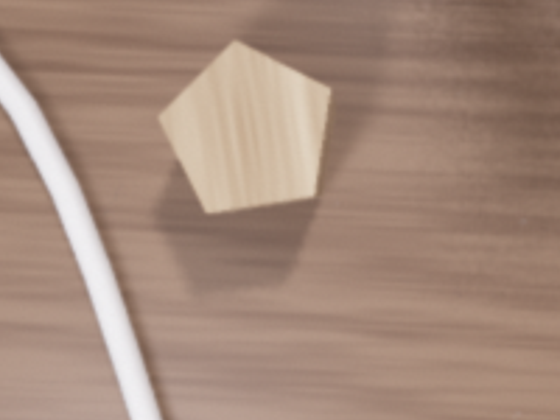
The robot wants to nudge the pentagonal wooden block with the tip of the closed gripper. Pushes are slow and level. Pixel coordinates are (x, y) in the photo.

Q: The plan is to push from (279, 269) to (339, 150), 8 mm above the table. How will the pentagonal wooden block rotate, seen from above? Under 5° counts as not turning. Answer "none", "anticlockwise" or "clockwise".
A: anticlockwise
